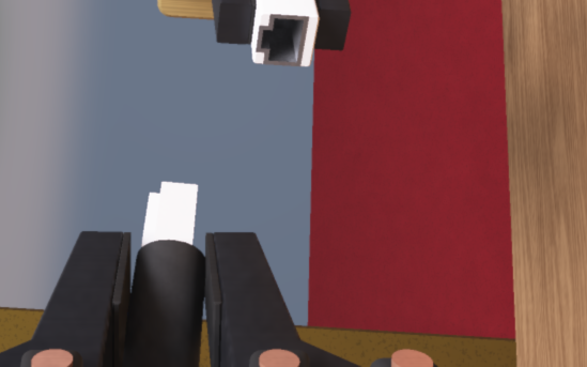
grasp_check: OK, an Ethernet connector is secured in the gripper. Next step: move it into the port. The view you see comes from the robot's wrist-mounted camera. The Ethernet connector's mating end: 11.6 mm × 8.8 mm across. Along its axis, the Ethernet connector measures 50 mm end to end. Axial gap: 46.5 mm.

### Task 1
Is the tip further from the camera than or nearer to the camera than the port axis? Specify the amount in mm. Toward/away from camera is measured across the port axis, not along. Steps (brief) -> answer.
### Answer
Tip at (178,203), port at (285,40)
Gap along the axis ≈ 46.5 mm
Pushed straight in, it lands at (184,64)
Its miss has a component of 18.1 px further from the camera
Scale that way ≈ 3.5 px/mm
Offset = 18.1 / 3.5 = 5.2 mm
Answer: further, 5.2 mm

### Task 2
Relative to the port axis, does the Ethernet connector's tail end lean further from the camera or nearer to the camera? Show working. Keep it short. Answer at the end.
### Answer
Tip at (178,203)
30 mm back along its center line: (162,346)
If it were straight, that would be at (172,340)
The difference has a component of 6.6 px further from the camera
At about 3.97 px/mm, that's 6.6 / 3.97 = 1.7 mm
Its tail end leans asin(1.7 / 30) = 3° that way, so its tip points nearer to the camera
Answer: further

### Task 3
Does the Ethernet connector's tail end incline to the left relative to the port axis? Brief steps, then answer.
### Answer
Tip at (178,203)
30 mm back along its center line: (162,346)
If it were straight, that would be at (172,340)
The difference has a component of 11.8 px to the left
At about 6.3 px/mm, that's 11.8 / 6.3 = 1.9 mm
Its tail end leans asin(1.9 / 30) = 4° that way, so its tip points to the right
Answer: yes

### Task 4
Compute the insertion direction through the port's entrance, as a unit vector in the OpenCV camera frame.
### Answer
[0.01, -0.56, 0.83]

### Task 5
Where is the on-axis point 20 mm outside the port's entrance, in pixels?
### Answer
(293,91)

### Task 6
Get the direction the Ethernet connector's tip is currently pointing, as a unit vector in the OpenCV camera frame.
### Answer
[0.06, -0.60, 0.79]
